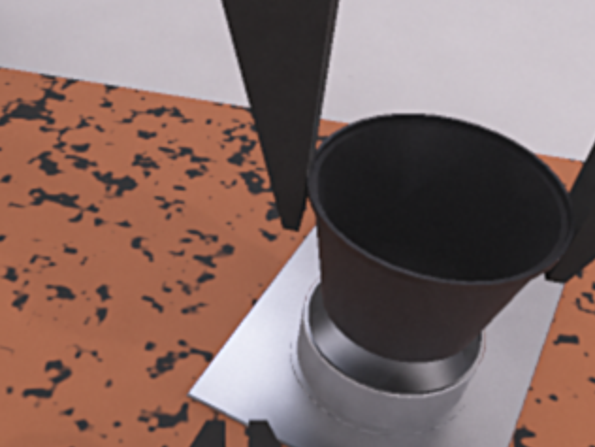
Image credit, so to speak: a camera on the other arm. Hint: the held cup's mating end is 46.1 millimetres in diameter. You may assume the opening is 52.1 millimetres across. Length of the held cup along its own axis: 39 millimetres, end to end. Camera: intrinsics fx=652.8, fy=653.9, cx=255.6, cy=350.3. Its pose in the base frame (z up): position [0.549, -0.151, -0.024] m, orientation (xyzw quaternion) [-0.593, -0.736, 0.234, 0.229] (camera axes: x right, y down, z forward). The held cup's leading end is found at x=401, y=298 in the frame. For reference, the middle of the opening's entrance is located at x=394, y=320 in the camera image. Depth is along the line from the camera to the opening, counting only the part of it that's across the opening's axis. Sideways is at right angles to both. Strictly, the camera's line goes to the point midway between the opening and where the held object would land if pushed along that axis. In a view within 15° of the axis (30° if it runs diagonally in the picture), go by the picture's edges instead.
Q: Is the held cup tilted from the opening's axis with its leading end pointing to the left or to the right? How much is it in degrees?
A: 0 deg
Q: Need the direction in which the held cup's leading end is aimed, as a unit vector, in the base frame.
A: [0.00, 0.00, -1.00]
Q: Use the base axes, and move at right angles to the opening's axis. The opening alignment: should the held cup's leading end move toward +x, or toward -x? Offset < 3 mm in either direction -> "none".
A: none
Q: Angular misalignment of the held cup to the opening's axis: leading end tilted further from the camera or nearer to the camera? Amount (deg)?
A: 0 deg
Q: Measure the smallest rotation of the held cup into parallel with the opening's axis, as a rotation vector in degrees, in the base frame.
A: [0, 0, 0]
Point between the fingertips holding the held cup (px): x=421, y=240
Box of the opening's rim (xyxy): [307, 259, 481, 391]
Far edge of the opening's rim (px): x=413, y=264
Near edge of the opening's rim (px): x=371, y=385
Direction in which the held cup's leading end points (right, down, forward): [-0.06, 0.62, 0.79]
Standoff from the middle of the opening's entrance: 9.3 mm
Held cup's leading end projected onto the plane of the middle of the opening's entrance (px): x=394, y=320
